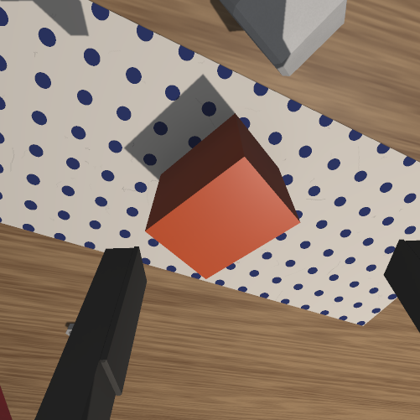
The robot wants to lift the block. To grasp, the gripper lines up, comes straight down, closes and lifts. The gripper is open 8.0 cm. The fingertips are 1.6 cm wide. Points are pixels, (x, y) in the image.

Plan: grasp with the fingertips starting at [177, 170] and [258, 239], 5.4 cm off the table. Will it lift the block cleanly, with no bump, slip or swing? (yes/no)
yes
